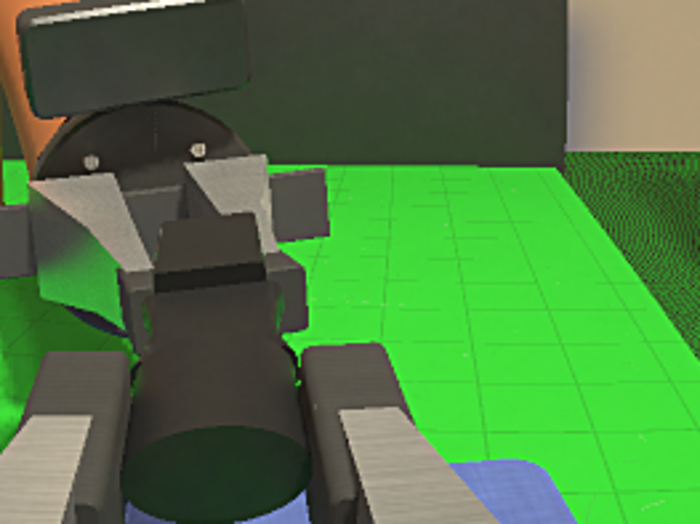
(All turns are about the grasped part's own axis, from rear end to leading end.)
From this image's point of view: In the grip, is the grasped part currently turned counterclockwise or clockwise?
counterclockwise
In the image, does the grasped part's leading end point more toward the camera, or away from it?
away
